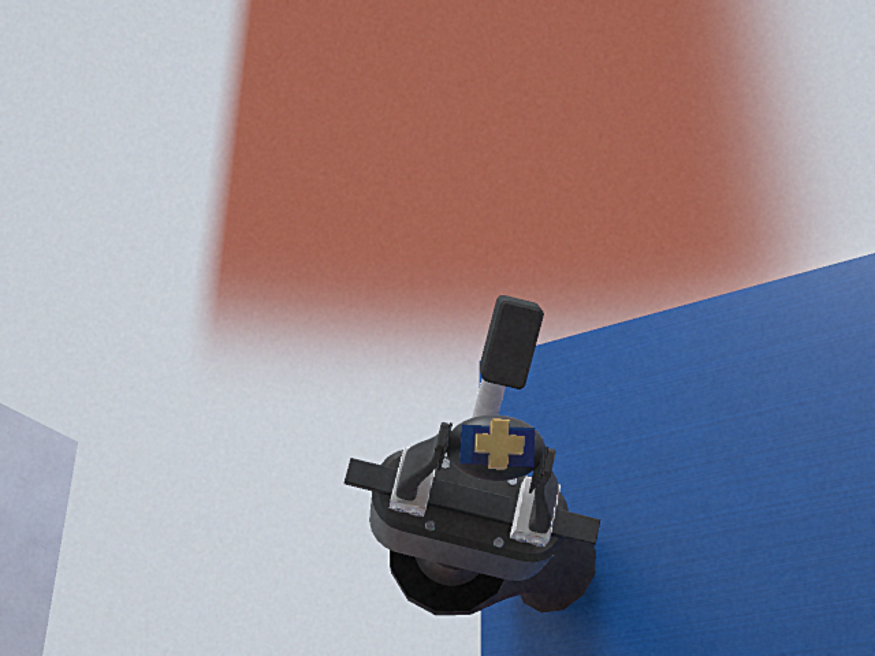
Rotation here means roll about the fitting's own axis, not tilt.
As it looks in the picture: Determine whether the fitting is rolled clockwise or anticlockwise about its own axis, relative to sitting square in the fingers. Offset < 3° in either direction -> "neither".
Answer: Anticlockwise

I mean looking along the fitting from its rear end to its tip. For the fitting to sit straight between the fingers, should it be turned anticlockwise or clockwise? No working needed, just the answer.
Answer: Anticlockwise
